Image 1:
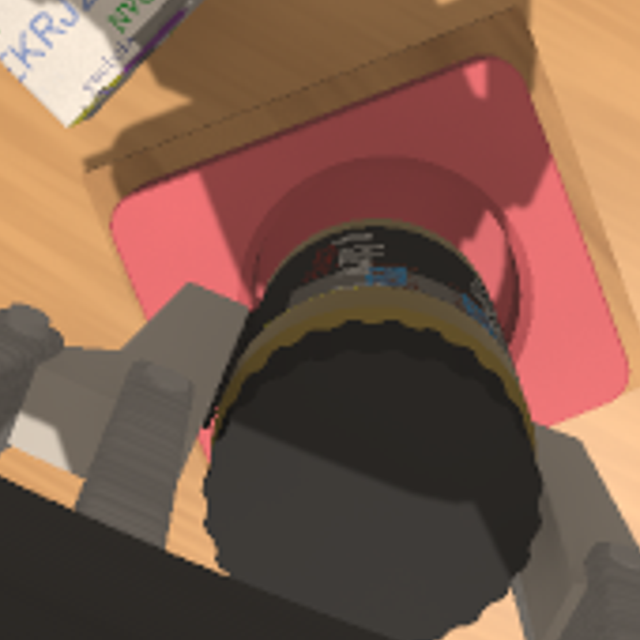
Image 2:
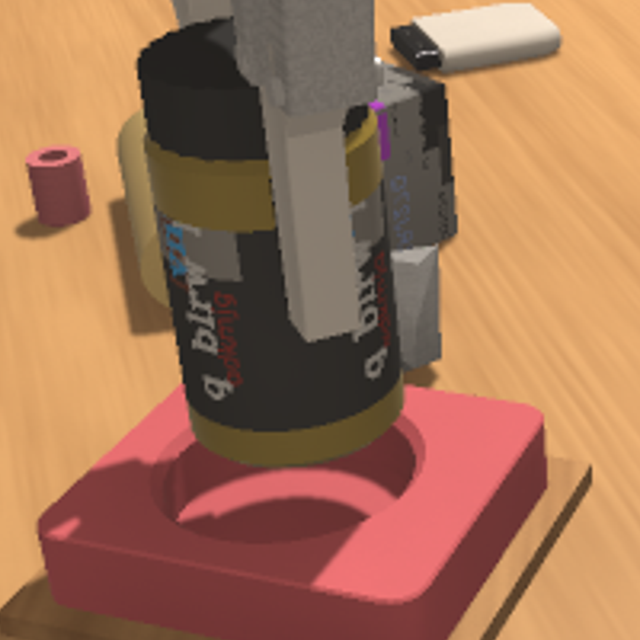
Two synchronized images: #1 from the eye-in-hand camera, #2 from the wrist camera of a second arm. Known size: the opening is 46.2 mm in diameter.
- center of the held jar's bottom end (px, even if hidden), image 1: [376, 331]
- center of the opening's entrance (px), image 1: [385, 302]
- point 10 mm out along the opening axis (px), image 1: [385, 317]
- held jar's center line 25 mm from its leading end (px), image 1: [375, 380]
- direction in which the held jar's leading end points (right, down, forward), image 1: [0.03, -0.02, 1.00]
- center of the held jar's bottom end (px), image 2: [299, 416]
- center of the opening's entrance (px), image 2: [288, 462]
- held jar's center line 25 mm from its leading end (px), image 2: [283, 293]
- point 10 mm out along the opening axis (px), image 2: [282, 416]
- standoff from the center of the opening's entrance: 9 mm
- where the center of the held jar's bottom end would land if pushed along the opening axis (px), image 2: [305, 459]
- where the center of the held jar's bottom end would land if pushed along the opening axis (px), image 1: [376, 316]
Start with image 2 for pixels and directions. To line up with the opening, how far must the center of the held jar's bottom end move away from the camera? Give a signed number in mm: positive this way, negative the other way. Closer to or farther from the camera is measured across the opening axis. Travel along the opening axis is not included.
0
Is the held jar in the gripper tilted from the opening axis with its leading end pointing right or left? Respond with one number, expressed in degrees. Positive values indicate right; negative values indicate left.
-0.2
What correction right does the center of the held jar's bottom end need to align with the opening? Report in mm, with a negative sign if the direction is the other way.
-3
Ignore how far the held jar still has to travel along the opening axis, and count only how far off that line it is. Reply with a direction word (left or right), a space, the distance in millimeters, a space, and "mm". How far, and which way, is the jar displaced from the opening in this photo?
right 3 mm
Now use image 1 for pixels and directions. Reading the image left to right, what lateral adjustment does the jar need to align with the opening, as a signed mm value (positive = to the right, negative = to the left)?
+2 mm
